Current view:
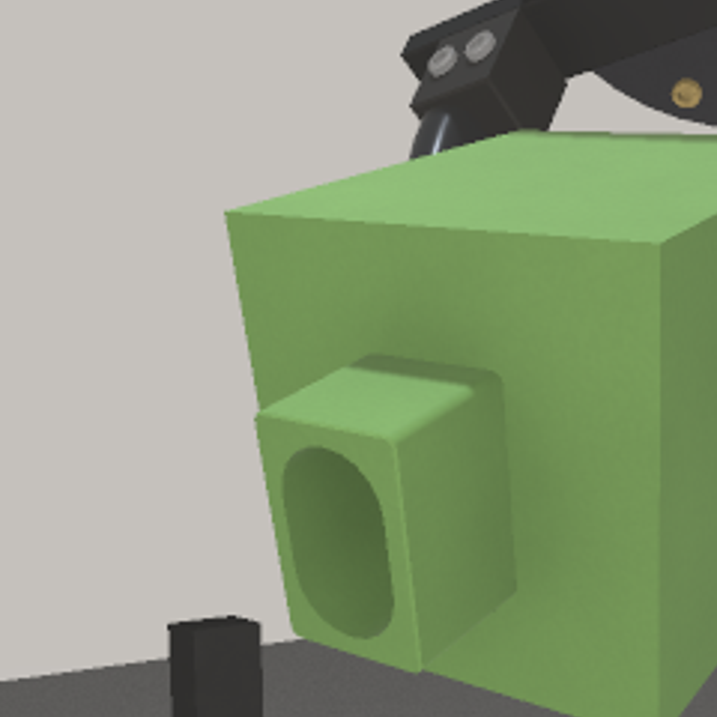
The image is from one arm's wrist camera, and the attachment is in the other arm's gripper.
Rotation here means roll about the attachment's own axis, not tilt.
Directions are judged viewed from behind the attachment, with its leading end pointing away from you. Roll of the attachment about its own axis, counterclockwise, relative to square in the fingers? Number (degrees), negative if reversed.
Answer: 15
